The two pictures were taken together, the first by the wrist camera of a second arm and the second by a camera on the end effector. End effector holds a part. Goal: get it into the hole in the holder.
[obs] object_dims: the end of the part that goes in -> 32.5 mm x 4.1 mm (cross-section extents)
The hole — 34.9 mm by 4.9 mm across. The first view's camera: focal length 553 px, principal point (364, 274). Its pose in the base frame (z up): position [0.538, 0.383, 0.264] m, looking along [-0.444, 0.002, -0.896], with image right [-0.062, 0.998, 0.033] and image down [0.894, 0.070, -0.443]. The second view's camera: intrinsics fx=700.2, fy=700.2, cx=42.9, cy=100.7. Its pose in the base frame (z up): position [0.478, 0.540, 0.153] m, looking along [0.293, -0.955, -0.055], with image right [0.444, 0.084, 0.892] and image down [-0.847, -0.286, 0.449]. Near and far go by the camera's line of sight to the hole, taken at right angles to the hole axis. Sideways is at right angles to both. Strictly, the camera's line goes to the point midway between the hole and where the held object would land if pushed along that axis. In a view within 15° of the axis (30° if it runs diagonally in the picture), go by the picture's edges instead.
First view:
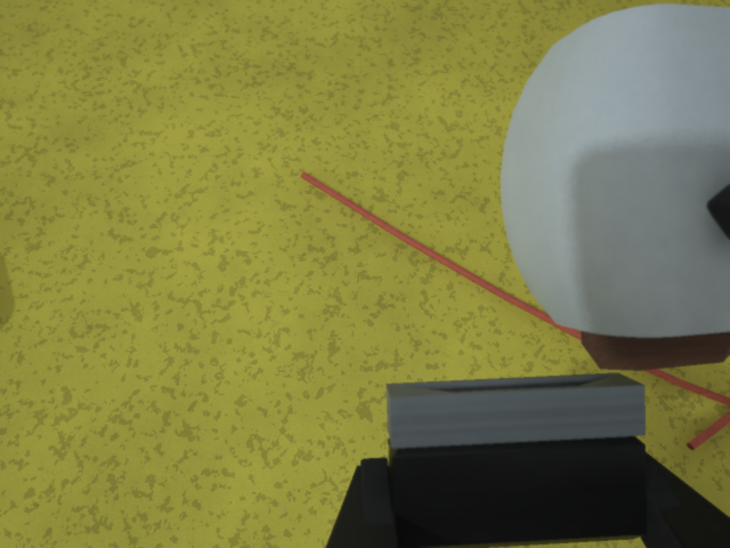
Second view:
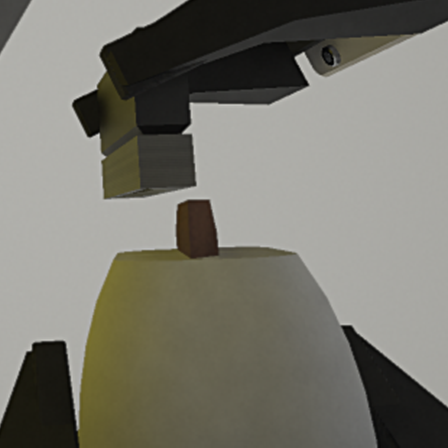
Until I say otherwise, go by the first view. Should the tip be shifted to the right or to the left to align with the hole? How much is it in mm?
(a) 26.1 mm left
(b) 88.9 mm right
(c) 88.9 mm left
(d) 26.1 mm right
a

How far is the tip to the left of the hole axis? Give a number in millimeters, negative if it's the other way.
-26.1

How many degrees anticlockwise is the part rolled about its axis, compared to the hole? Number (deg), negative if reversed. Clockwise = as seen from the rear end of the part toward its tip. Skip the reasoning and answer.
11

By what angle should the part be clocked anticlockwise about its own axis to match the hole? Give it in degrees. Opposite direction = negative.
-11
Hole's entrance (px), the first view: (510, 384)
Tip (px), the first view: (673, 364)
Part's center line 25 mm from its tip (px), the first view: (672, 217)
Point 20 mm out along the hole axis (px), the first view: (507, 268)
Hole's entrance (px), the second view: (142, 193)
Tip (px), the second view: (192, 201)
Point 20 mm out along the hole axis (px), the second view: (150, 302)
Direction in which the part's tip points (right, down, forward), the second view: [-0.04, -0.98, 0.18]
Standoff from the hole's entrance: 2.6 mm
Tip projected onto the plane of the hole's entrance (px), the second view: (191, 184)
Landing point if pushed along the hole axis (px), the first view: (673, 379)
